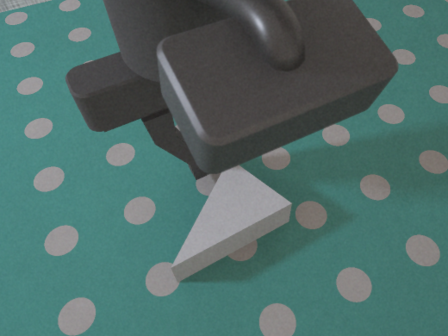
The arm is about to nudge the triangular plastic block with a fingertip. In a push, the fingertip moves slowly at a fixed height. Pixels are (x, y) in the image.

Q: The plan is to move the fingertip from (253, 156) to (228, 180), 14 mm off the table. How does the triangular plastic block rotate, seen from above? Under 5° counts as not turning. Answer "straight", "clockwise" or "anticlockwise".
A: anticlockwise
